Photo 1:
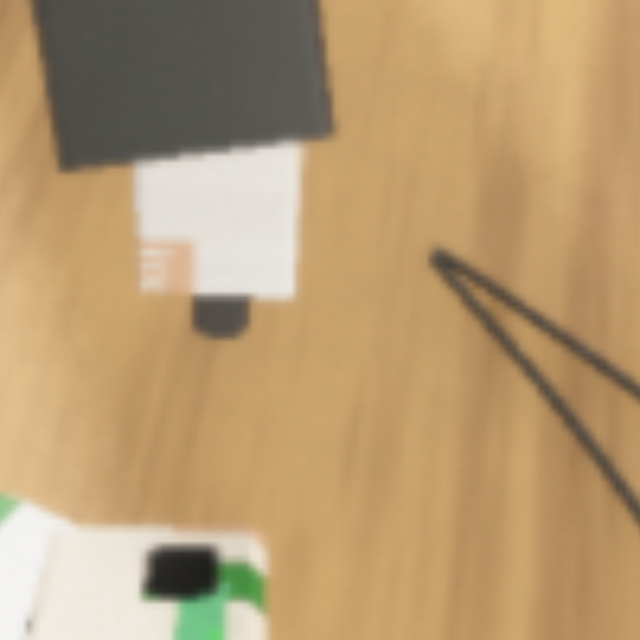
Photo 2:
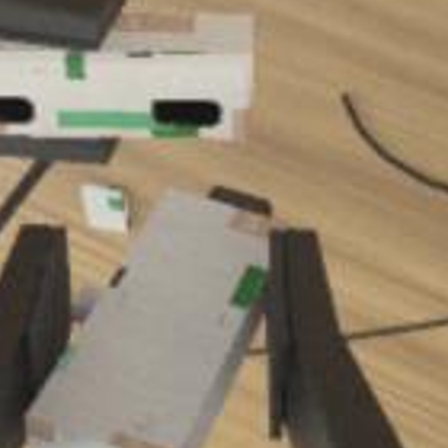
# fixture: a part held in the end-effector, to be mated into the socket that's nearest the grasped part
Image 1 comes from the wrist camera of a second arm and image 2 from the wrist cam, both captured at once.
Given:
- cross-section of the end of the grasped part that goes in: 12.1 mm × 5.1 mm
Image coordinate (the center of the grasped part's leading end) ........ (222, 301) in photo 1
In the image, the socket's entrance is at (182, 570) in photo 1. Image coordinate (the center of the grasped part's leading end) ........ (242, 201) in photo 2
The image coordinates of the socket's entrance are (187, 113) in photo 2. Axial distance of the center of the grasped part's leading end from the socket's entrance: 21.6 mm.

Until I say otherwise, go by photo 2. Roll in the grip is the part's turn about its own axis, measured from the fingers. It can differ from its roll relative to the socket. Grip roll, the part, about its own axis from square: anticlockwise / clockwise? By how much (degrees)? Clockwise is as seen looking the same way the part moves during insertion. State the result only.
clockwise, 3 degrees

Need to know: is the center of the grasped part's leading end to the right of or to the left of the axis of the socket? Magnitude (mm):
right, 10.8 mm

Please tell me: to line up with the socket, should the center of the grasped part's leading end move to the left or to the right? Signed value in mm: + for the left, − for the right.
10.8

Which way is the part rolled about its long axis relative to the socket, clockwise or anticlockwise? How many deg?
clockwise, 3 degrees

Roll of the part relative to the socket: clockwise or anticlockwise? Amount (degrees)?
clockwise, 3 degrees
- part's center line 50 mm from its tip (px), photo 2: (126, 416)

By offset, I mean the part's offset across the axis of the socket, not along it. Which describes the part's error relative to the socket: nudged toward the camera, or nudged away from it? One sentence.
It's nudged away from the camera.

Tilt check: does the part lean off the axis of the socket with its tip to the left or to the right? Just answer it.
right

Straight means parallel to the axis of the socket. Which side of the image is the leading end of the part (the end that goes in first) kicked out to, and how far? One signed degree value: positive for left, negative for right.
-20°
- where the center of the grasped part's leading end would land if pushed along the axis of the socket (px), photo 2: (242, 128)
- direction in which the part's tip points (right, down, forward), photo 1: [-0.02, 0.78, 0.63]
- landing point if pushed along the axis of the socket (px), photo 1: (224, 528)
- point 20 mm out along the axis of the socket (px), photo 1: (179, 351)

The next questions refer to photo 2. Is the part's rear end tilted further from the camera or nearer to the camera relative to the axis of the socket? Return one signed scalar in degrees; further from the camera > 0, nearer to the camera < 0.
2

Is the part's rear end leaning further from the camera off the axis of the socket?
yes

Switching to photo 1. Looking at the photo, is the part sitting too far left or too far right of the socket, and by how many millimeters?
Too far right, 3.8 mm

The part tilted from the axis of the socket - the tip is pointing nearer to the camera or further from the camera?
further
